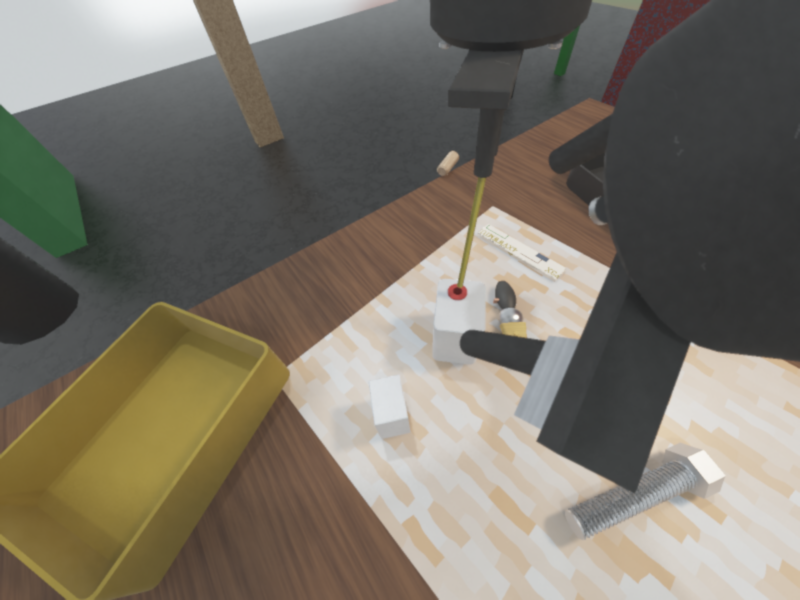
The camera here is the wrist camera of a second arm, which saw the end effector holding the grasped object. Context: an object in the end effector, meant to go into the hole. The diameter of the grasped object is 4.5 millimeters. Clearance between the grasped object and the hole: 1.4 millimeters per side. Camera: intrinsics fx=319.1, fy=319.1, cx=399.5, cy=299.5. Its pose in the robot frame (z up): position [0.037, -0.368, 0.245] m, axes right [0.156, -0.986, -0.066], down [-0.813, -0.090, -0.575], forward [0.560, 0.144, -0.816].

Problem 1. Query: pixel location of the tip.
(459, 285)
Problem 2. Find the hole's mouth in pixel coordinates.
(457, 291)
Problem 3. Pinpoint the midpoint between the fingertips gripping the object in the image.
(485, 163)
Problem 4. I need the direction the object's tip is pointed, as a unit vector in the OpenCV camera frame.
[-0.07, 0.82, 0.57]
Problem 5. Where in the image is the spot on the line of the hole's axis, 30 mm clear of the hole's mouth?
(461, 264)
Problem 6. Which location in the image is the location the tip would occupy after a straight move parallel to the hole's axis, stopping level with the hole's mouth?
(458, 293)
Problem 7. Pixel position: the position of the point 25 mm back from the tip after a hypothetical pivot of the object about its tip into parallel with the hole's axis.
(463, 262)
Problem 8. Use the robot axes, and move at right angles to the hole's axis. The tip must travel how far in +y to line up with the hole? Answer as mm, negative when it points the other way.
1.1
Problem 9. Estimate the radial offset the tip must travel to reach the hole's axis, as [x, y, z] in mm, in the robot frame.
[1.7, 1.1, 0.0]
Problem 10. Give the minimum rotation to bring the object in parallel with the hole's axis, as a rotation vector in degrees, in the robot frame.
[-4, -21, 0]
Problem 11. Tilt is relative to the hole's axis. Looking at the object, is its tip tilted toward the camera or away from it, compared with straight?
toward
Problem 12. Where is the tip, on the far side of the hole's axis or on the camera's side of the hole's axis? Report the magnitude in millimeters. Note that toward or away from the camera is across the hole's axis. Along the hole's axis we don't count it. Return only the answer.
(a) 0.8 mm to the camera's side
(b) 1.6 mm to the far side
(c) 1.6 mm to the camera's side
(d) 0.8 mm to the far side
c
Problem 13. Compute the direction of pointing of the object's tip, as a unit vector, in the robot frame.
[-0.35, 0.07, -0.93]
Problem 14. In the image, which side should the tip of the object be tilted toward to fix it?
Right
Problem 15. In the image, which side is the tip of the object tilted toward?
Left
